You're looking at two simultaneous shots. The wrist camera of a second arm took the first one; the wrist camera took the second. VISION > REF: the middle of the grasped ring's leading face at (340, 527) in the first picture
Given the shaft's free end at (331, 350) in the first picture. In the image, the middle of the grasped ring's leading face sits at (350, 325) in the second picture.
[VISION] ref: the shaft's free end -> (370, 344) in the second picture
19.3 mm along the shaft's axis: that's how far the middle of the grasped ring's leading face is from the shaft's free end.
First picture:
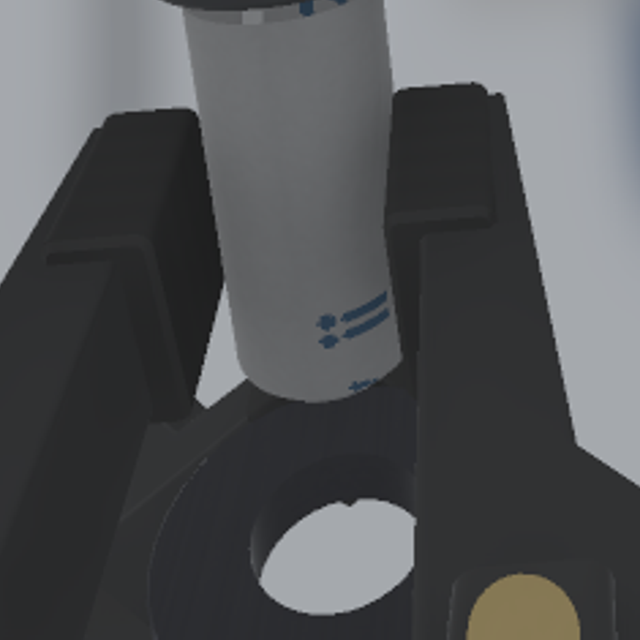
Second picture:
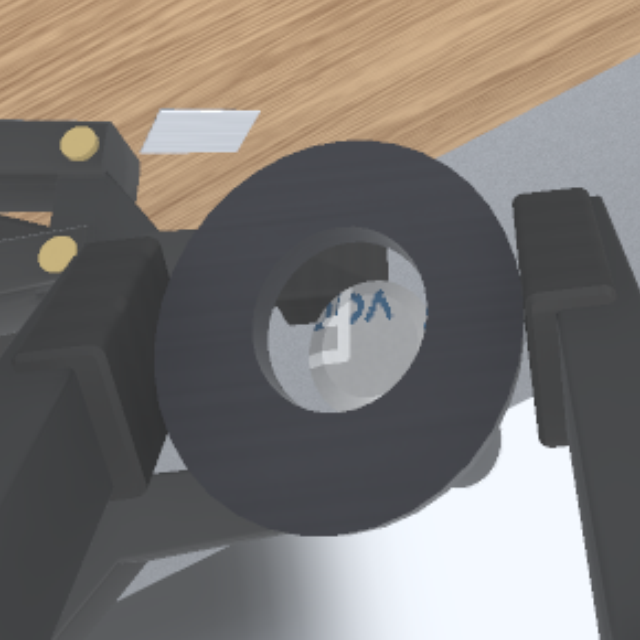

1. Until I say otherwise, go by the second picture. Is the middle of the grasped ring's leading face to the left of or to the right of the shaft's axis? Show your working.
Leading end at (350, 325), shaft at (370, 344)
Gap along the axis ≈ 19.3 mm
Pushed straight on, it lands at (381, 358)
Its miss has a component of 12.6 px to the right
Scale that way ≈ 8.54 px/mm
Offset = 12.6 / 8.54 = 1.5 mm
So: right
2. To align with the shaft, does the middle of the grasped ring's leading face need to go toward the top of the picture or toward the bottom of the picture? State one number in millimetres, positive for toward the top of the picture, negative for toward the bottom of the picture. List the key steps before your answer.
Leading end at (350, 325), shaft at (370, 344)
Gap along the axis ≈ 19.3 mm
Pushed straight on, it lands at (381, 358)
Its miss has a component of 14.1 px toward the bottom of the picture
Scale that way ≈ 9.35 px/mm
Offset = 14.1 / 9.35 = 1.5 mm
So: 1.5
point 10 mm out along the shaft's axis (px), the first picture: (345, 450)
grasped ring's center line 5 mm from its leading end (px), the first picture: (346, 572)
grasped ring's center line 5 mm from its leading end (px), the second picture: (340, 315)
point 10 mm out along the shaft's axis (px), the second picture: (354, 327)
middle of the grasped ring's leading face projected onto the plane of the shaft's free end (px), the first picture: (314, 340)
